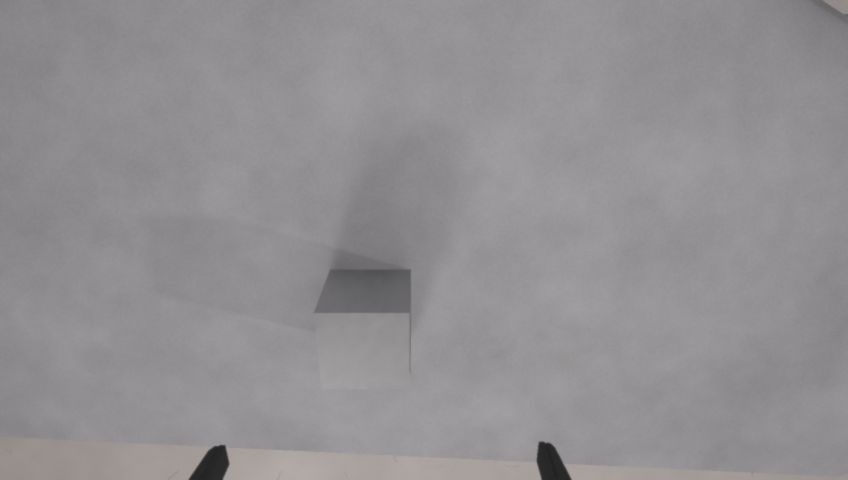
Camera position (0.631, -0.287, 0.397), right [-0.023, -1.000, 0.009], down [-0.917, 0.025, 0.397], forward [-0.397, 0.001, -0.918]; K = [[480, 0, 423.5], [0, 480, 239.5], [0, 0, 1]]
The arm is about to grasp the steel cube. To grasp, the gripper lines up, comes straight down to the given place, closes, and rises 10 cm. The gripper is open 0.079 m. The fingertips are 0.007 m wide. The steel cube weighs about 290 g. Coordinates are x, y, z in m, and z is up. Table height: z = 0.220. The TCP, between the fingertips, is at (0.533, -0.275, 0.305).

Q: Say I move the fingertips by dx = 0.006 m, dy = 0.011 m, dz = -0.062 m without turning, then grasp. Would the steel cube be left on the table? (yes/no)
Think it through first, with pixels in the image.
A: Open fingertips: (256, 307) and (470, 305)
Their height above the table: 0.023 m
Way in: clear.
The fingers overlap it by 0.010 m from their tips.
Width at the pads: 0.032 m
Once gripped, the pads press on it head-on.
Weight: about 290 g
Center of mass: (368, 326), 0.015 m horizontally from the middle of where it's gripped
The pads can hold that.
Answer: no
